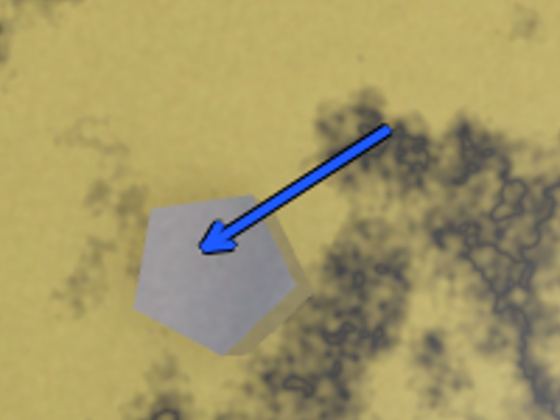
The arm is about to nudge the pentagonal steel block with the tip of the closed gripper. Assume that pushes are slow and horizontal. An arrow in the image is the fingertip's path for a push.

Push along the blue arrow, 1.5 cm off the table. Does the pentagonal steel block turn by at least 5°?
Yes.
